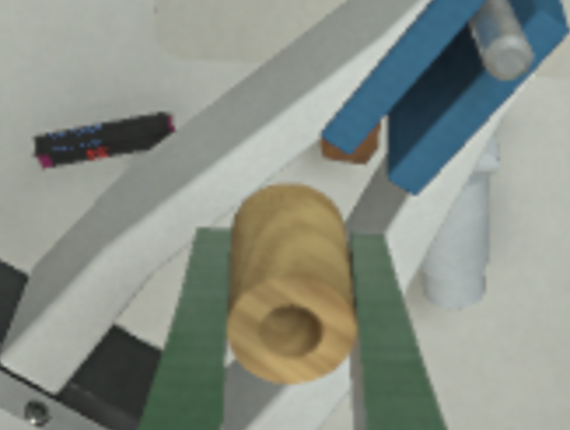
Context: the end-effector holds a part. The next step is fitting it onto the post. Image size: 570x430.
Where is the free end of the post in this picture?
(509, 61)
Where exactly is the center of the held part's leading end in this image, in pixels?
(287, 231)
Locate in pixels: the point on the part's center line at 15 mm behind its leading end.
(290, 297)
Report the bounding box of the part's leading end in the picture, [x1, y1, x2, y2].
[231, 181, 344, 279]
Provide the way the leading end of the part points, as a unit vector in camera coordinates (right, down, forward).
[0.03, -0.43, 0.90]
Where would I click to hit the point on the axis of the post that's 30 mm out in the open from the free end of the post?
(554, 164)
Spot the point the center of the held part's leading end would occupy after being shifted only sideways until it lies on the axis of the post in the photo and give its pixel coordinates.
(540, 131)
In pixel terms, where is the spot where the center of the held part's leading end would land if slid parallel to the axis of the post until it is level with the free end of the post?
(285, 154)
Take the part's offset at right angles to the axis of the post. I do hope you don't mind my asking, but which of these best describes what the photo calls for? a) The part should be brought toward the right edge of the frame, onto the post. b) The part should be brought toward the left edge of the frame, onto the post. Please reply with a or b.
a
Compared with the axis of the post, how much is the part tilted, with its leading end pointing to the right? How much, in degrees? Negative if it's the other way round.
0
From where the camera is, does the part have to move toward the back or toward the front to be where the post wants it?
front
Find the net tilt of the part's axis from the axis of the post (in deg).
0°
